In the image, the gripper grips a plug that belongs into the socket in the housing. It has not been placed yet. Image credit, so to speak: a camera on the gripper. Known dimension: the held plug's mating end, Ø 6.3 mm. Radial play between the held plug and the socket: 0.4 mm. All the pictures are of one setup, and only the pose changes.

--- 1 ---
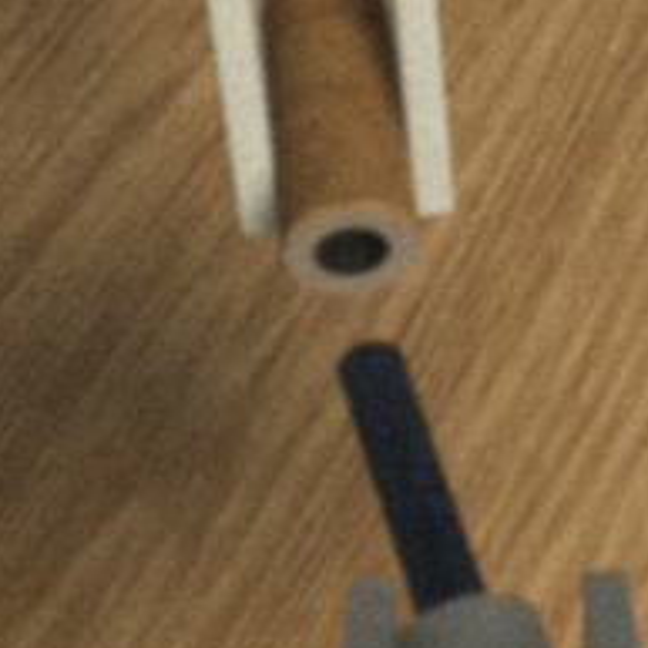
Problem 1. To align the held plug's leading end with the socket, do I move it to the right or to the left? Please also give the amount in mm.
0 mm
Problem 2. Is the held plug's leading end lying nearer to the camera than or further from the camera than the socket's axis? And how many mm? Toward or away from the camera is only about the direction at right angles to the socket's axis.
6 mm further
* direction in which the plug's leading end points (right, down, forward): [-0.31, -0.78, 0.54]

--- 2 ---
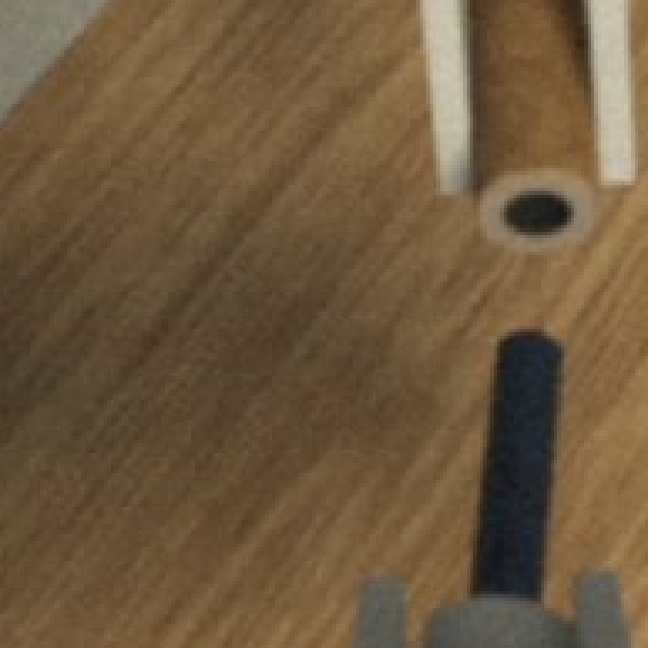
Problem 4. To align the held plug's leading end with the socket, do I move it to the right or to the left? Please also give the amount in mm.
1 mm right
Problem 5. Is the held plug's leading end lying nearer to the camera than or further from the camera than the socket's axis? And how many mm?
3 mm nearer
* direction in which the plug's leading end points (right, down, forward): [0.09, -0.81, 0.58]

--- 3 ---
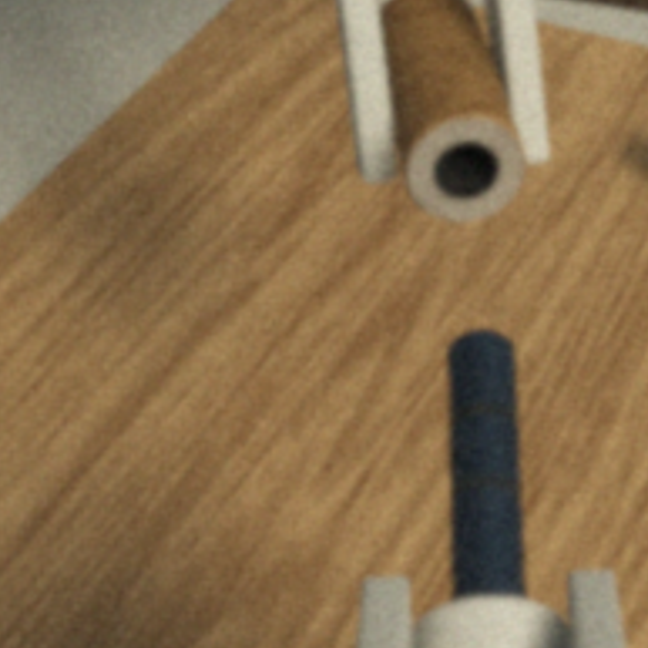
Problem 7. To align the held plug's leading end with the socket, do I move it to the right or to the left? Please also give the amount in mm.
3 mm right
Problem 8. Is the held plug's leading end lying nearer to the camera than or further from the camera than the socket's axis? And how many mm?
2 mm further
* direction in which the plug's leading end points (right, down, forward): [-0.04, -0.82, 0.58]

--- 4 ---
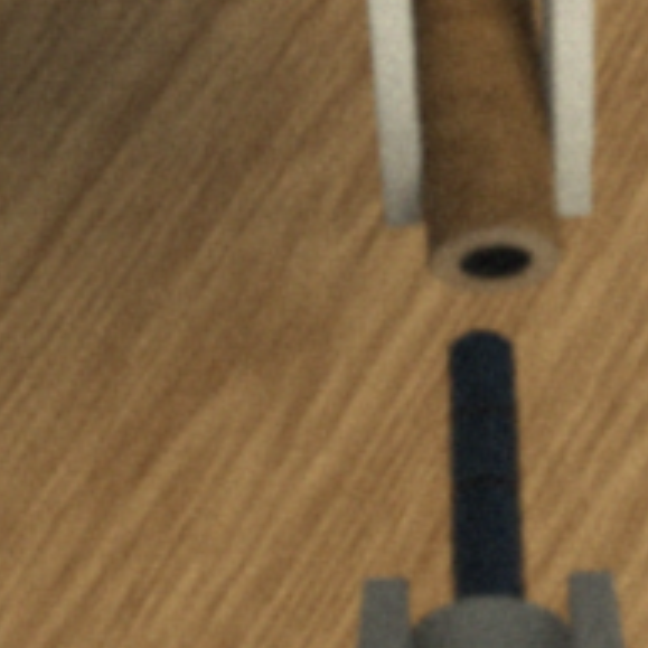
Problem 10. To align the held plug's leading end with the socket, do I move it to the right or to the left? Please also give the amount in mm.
2 mm right
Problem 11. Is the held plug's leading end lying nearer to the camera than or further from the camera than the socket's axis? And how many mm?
0 mm
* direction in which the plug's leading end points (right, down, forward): [-0.04, -0.82, 0.58]

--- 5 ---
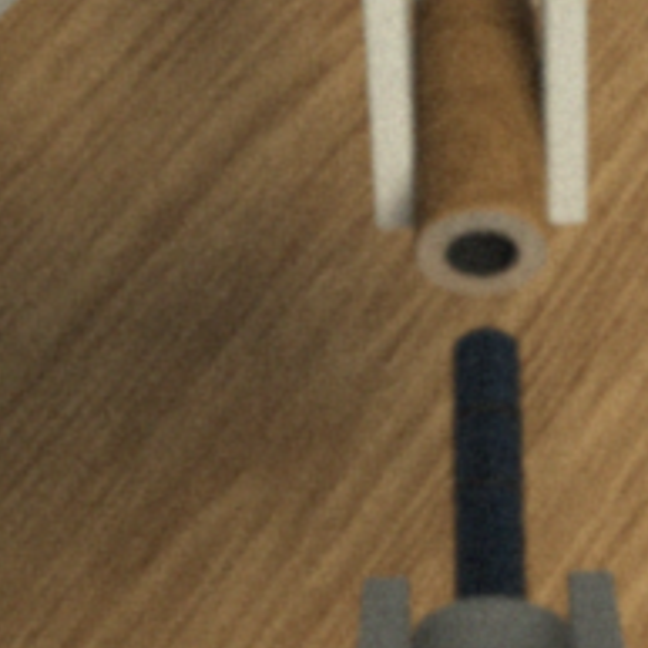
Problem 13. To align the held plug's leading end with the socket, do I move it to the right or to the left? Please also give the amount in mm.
0 mm
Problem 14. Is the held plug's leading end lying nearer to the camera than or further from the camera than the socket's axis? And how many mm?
4 mm further
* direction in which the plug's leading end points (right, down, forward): [-0.02, -0.82, 0.57]
